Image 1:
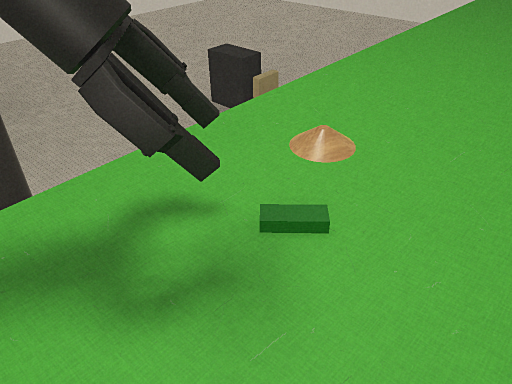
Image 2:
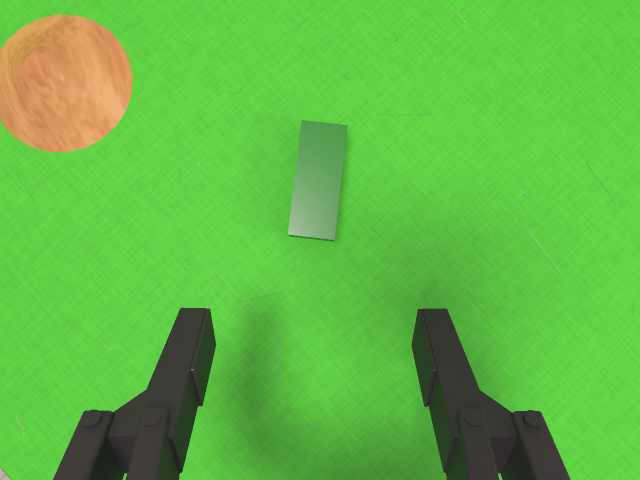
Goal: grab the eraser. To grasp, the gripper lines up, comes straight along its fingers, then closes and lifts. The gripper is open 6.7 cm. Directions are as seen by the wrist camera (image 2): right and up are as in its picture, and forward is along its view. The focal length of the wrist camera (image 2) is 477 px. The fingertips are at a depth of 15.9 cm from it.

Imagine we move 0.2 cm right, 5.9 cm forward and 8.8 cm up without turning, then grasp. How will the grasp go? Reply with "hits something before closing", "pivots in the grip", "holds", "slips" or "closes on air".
closes on air

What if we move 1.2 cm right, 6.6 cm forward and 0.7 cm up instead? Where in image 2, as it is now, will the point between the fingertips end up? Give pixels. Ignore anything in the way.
(340, 286)

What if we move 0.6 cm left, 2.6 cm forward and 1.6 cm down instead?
(299, 356)

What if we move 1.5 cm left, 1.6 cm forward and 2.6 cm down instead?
(273, 388)

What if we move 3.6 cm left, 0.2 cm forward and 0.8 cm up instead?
(207, 300)

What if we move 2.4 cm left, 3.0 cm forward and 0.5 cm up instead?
(254, 300)

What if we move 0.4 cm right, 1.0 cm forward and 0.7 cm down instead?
(326, 340)
